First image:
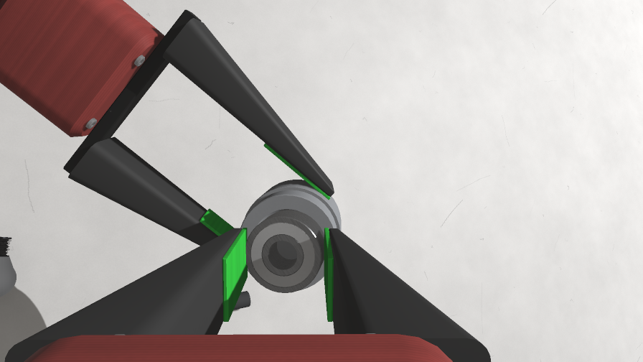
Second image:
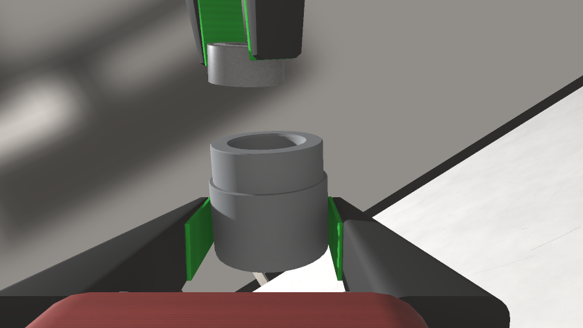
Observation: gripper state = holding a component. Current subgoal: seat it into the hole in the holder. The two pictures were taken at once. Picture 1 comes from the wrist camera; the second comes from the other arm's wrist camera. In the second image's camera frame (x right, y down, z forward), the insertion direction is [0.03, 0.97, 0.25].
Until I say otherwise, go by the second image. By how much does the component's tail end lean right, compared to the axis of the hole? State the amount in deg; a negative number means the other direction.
3
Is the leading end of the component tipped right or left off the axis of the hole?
Left
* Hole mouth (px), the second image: (266, 140)
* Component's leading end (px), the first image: (290, 245)
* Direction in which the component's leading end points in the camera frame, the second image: [-0.03, 0.95, 0.32]
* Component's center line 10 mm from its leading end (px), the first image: (284, 253)
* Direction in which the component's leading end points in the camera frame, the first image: [0.14, -0.11, 0.98]
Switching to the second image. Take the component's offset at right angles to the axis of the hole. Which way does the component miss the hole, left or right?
left
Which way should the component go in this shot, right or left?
It should go right.
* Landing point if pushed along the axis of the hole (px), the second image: (250, 141)
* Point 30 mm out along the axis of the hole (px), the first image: (277, 265)
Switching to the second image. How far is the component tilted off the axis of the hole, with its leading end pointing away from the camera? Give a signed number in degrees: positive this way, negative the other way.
5
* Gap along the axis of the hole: 21.7 mm
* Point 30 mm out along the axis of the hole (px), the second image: (262, 56)
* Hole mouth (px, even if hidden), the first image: (287, 243)
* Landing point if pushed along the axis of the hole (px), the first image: (296, 232)
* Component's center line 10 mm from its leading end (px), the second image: (246, 52)
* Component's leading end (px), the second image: (246, 81)
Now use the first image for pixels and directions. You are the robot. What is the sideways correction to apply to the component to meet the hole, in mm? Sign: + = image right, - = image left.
-3.7 mm
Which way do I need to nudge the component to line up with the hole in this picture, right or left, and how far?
Left, 3.7 mm
